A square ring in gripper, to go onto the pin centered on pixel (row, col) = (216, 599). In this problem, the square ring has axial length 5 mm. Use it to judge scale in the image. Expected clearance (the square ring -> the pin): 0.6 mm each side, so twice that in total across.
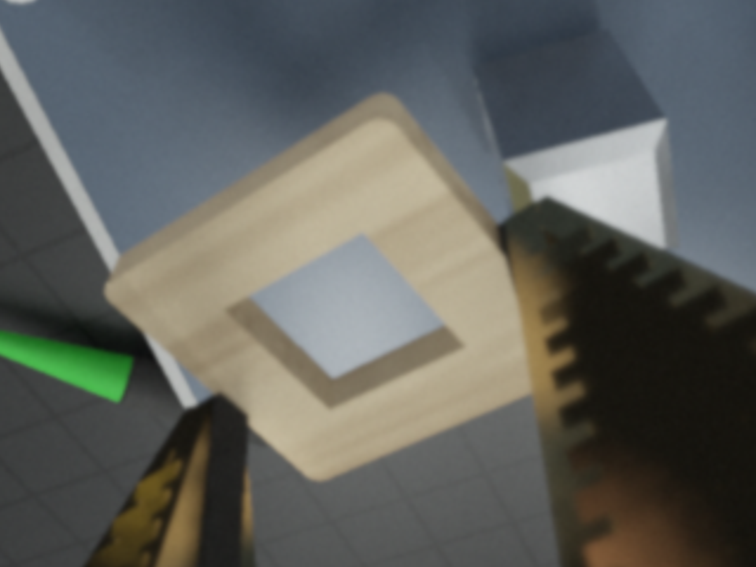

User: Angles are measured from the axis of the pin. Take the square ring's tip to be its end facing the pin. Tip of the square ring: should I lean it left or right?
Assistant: Left.
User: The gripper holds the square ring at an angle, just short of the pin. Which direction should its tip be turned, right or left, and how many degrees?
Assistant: Left, 6.4 degrees
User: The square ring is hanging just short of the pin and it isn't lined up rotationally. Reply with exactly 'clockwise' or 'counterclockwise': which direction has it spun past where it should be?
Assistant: counterclockwise
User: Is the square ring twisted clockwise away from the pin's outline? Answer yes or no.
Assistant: No
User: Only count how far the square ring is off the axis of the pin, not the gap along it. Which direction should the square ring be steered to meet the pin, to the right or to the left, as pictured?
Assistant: It should be steered to the right.
